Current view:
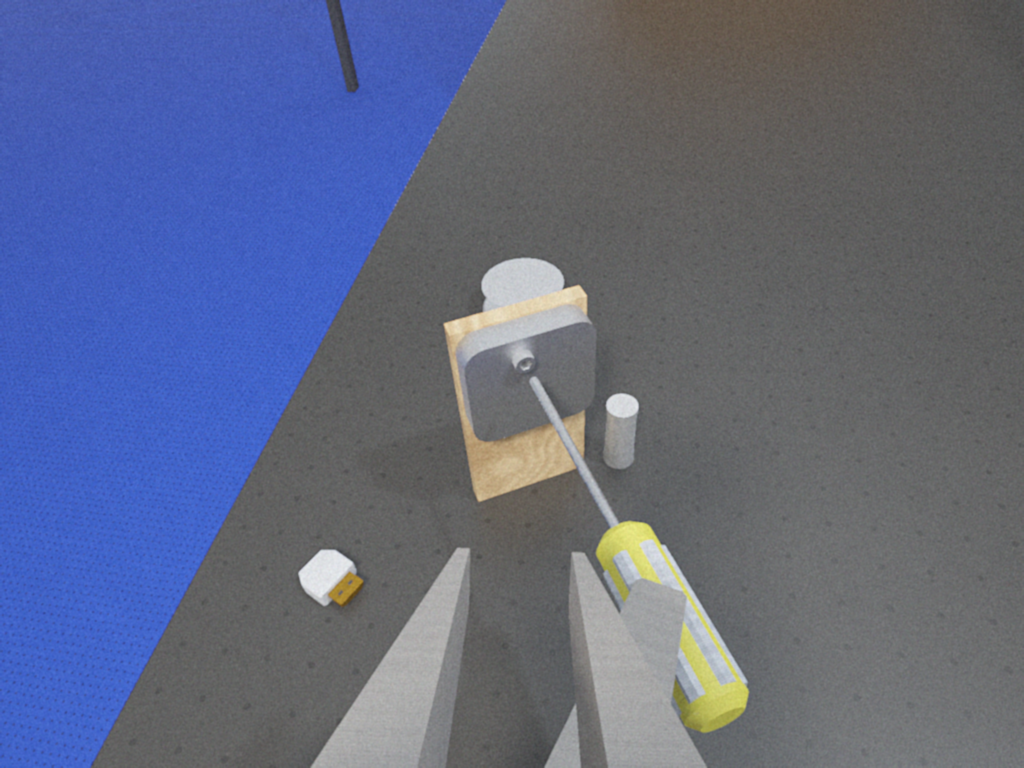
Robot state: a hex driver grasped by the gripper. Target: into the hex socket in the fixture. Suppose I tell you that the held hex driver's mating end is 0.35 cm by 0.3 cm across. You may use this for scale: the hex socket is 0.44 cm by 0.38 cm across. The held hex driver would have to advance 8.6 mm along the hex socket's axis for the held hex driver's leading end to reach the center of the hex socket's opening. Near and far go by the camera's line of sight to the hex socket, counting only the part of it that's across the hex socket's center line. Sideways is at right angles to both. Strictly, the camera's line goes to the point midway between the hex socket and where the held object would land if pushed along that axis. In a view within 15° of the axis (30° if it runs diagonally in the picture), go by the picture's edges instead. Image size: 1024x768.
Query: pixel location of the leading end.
(533, 379)
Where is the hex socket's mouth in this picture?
(525, 365)
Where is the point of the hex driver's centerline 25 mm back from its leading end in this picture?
(558, 425)
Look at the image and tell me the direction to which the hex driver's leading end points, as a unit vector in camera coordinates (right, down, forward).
[-0.35, -0.67, 0.66]
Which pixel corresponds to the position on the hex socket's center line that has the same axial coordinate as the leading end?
(534, 379)
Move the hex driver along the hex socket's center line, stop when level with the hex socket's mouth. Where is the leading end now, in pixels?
(525, 365)
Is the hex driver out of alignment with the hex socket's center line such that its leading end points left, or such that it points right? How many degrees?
0°
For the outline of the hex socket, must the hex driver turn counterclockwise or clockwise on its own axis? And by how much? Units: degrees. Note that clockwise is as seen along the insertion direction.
Can't tell exactly from this view: probably between 24° clockwise and 15° counterclockwise. I'd look again from closer, or from another side.
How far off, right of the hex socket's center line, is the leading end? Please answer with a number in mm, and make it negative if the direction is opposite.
-0.3
